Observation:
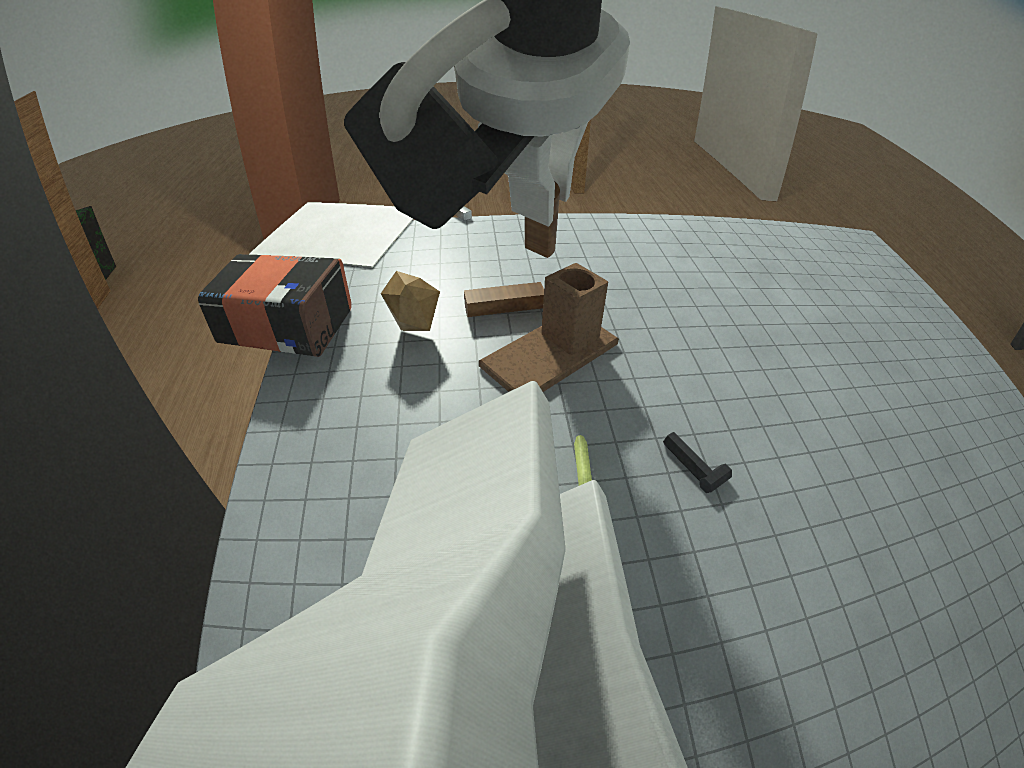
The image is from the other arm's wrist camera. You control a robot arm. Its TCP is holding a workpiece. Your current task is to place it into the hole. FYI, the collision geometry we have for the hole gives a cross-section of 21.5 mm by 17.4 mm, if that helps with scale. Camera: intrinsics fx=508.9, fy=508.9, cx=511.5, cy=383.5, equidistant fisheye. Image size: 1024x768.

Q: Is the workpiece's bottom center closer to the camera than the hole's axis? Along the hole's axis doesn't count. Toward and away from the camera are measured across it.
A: no
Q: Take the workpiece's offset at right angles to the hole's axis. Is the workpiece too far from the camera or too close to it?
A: Too far from the camera, by 26 mm.
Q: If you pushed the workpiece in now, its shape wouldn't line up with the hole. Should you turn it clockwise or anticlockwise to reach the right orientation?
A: Turn it clockwise.
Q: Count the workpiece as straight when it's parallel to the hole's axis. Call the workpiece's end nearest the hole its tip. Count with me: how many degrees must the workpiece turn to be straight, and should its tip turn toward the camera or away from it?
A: 25 degrees, toward the camera.
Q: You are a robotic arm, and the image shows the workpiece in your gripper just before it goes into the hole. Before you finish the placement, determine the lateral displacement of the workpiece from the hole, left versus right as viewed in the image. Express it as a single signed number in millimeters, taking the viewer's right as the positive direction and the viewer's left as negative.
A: -23 mm
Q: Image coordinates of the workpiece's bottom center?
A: [540, 246]
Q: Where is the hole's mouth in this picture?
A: [576, 279]
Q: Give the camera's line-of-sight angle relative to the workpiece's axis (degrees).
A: 35°
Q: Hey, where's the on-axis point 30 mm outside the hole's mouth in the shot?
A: [581, 233]
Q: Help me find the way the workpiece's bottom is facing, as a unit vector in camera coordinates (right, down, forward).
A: [0.03, 0.34, 0.94]
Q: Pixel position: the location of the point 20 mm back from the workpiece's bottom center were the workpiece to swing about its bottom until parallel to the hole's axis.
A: [541, 218]
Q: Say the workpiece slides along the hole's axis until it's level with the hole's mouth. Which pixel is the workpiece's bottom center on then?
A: [539, 253]
